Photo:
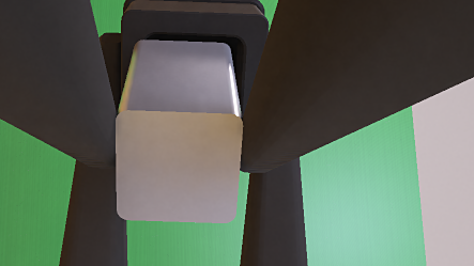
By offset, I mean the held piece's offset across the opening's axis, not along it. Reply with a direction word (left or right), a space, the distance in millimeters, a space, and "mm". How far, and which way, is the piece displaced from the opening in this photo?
left 2.7 mm

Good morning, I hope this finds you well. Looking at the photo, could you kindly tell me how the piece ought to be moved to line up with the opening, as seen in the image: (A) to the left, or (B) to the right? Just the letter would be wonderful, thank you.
B

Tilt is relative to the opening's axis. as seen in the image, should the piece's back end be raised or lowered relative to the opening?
it should be raised.

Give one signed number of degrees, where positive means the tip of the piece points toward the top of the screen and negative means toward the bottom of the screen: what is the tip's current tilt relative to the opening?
7.4

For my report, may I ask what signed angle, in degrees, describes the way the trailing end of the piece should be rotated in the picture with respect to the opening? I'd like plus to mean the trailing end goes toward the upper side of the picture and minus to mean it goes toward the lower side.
+7.4°
